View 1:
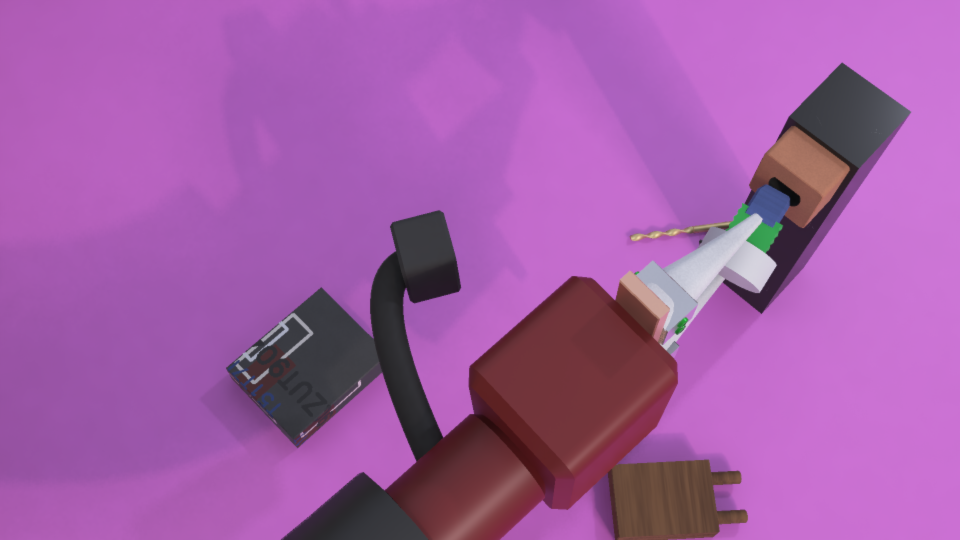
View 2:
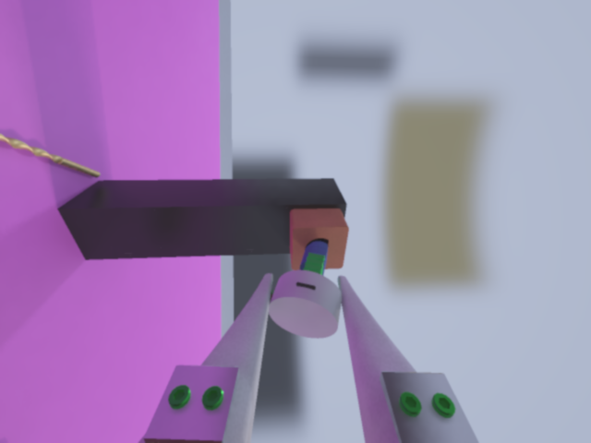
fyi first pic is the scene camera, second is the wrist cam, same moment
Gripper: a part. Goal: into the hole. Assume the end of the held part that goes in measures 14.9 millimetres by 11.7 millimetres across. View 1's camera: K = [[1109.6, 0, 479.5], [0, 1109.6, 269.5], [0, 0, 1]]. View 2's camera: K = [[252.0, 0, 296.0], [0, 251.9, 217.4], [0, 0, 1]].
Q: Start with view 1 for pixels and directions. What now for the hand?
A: Swing the part's rear end 11.5 degrees left and 17.9 degrees towards the camera, pivoting on its leading end. Move the part 2.1 mm right. Then slide it straight in.

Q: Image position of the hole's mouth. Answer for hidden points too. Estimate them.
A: [784, 191]

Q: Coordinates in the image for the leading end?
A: [776, 192]

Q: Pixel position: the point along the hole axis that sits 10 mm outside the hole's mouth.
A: [769, 207]

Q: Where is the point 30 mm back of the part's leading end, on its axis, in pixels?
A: [739, 252]

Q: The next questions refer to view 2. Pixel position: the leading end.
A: [320, 249]

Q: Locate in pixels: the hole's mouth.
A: [319, 249]

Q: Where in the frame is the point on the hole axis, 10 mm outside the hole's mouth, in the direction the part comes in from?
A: [322, 262]

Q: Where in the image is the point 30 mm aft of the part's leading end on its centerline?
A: [307, 298]

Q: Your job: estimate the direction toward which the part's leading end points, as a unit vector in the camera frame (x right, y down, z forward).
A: [0.26, -0.63, 0.73]

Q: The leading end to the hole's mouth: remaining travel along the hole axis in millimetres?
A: 2.3 mm

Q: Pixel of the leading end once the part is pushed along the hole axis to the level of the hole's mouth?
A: [319, 246]

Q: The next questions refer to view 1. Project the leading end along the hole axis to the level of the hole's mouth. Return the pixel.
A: [780, 188]

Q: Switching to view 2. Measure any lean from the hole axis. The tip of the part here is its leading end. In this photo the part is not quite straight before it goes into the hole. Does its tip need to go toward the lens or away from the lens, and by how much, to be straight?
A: Away from the lens, 4.2°

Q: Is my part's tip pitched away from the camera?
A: No.
